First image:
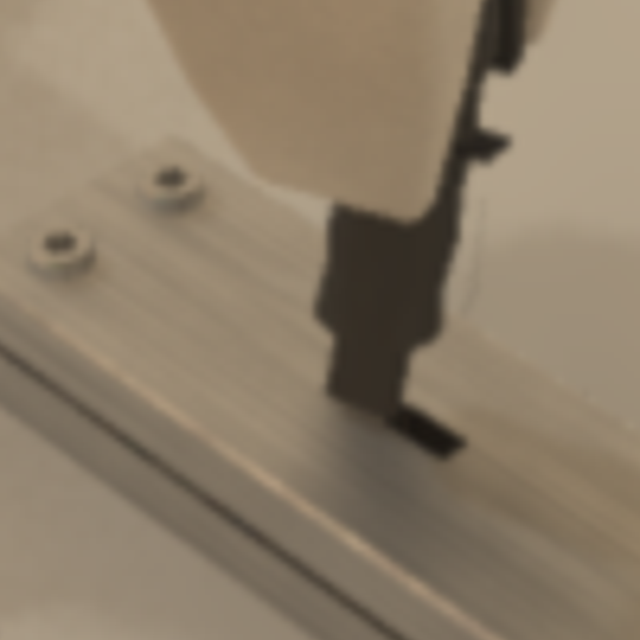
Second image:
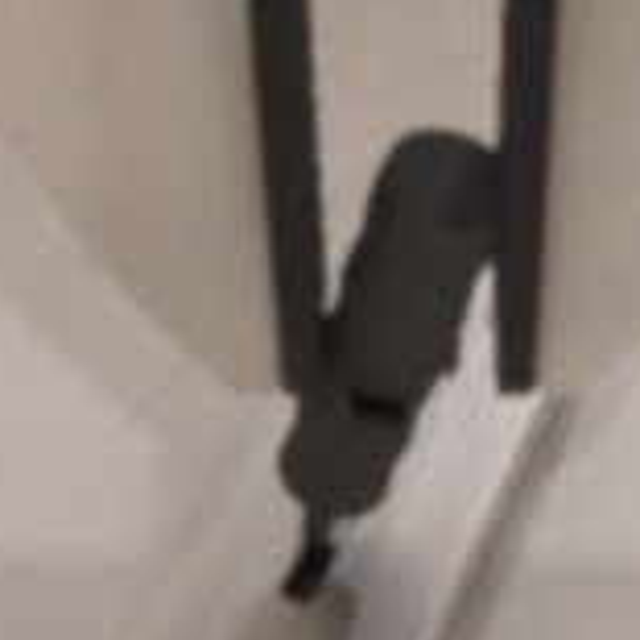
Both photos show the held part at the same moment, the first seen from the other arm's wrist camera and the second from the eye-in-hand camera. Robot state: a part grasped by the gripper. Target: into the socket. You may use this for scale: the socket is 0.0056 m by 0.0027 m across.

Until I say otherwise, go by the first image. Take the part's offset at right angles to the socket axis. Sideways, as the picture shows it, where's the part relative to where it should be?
Too far left
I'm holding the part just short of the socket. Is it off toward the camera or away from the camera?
It's off away from the camera.
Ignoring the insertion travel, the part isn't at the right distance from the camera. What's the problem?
It's too far from the camera.
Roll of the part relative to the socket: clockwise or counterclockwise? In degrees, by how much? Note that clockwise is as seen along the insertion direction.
counterclockwise, 19°
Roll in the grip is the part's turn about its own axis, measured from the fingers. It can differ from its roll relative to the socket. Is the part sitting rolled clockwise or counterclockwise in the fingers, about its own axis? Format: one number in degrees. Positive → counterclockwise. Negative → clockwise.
-3
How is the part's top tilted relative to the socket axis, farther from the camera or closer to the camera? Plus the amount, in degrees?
farther, 12°
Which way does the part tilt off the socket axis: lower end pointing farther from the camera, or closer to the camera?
closer
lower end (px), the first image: (362, 402)
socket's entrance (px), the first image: (425, 431)
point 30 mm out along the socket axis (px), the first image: (423, 39)
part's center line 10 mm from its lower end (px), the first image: (387, 262)
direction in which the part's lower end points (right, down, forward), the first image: [-0.14, 0.92, 0.37]
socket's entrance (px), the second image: (308, 570)
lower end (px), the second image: (316, 514)
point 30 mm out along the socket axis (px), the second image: (281, 261)
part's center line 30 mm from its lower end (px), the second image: (425, 240)
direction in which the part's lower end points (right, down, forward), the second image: [-0.26, 0.51, 0.82]
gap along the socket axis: 1 mm
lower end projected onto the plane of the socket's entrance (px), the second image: (317, 519)
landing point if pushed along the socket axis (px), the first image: (362, 408)
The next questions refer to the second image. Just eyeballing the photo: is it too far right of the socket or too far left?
It's too far right.
